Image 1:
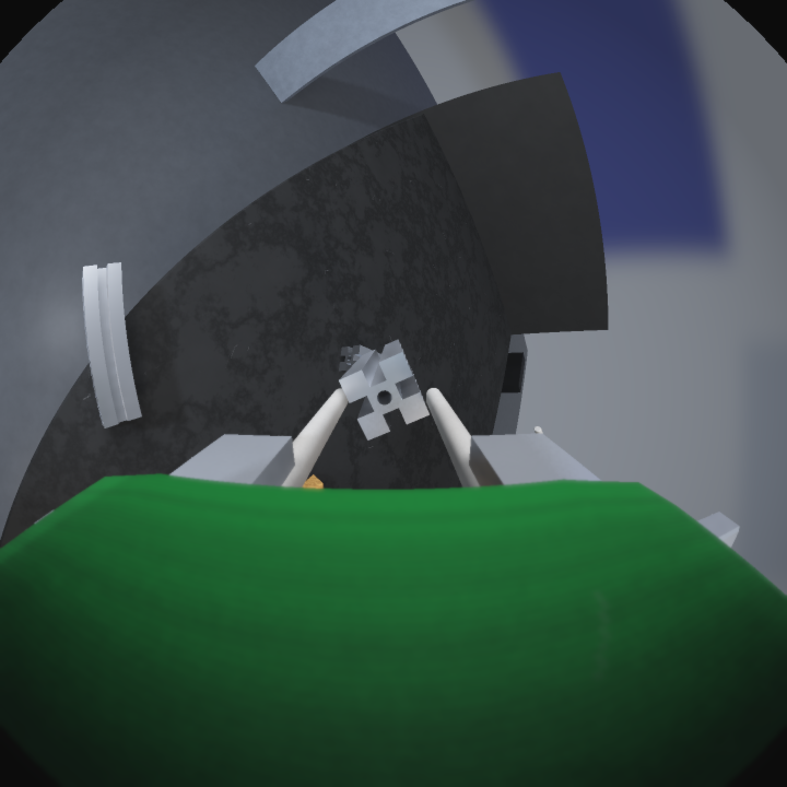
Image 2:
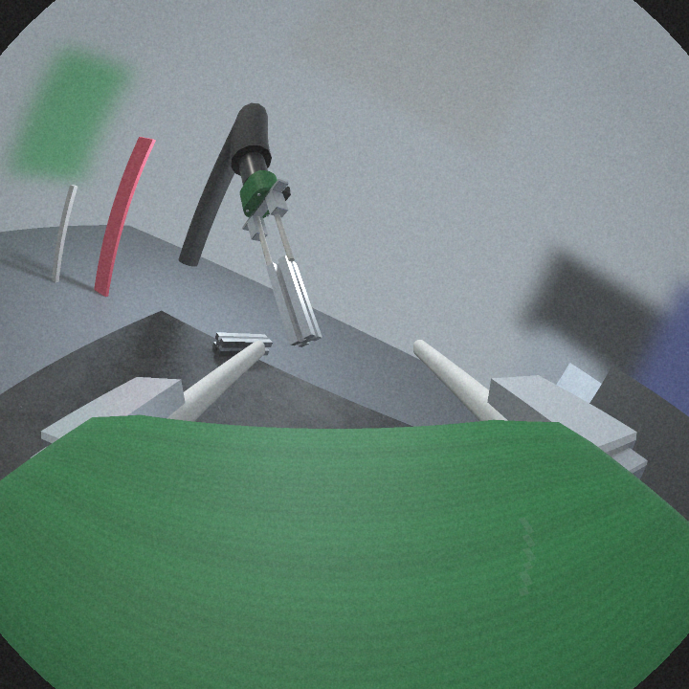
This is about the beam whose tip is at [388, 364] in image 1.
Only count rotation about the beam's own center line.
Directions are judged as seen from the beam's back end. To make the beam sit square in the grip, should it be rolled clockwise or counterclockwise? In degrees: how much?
23 deg clockwise
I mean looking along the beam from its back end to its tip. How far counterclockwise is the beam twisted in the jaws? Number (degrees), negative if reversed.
23
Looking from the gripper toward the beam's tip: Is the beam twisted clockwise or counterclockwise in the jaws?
counterclockwise
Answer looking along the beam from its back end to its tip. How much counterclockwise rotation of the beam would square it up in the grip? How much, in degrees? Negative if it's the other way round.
-23
